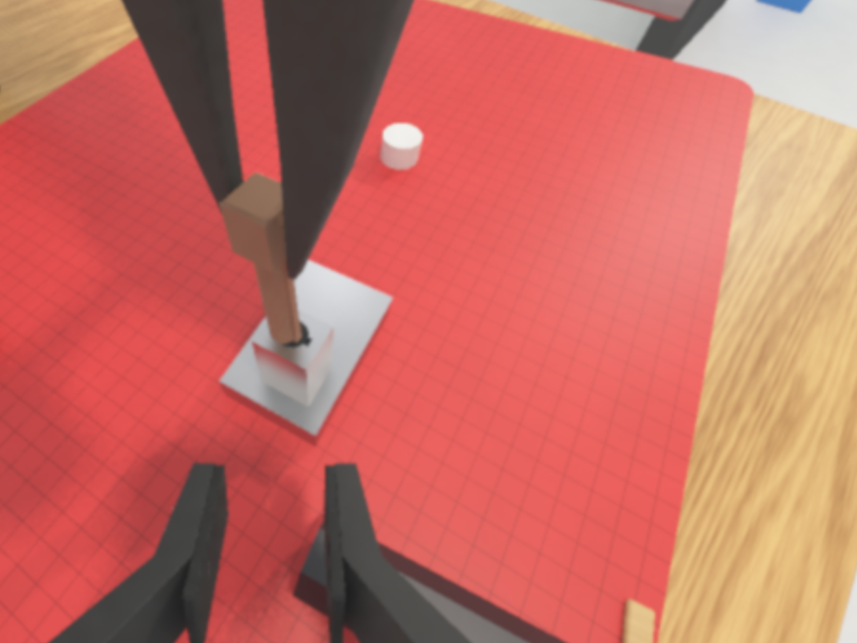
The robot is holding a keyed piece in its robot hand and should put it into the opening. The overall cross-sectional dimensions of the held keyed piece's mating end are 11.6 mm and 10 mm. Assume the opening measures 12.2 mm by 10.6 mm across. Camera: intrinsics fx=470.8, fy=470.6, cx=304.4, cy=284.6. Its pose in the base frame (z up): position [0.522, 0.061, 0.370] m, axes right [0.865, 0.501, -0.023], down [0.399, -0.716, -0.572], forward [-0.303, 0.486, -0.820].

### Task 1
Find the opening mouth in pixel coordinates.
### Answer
(292, 333)
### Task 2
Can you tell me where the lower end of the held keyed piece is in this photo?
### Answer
(283, 330)
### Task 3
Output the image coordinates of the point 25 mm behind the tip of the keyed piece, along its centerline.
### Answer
(276, 287)
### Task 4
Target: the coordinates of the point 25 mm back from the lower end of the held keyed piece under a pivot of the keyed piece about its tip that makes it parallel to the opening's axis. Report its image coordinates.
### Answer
(278, 289)
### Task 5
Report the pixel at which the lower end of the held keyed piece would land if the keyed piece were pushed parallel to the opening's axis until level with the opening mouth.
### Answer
(283, 331)
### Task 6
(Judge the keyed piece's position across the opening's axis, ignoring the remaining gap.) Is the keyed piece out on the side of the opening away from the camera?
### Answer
Yes
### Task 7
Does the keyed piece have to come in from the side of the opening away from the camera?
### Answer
Yes
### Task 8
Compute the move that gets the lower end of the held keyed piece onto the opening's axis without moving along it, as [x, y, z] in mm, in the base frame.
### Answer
[3.1, 0.7, 0.0]
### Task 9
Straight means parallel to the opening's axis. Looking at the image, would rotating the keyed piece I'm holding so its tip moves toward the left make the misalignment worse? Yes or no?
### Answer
No
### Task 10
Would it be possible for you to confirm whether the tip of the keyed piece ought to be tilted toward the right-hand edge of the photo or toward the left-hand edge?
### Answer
It ought to be tilted toward the left-hand edge.
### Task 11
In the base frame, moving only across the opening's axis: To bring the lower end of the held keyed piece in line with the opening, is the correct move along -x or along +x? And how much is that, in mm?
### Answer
3.1 mm +x
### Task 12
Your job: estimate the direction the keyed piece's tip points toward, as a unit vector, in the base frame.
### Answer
[0.05, -0.01, -1.00]
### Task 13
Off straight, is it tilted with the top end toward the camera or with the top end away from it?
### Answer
Top away
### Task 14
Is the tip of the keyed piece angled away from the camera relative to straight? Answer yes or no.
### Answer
no
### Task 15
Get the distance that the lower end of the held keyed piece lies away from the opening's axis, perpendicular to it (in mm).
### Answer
3.2
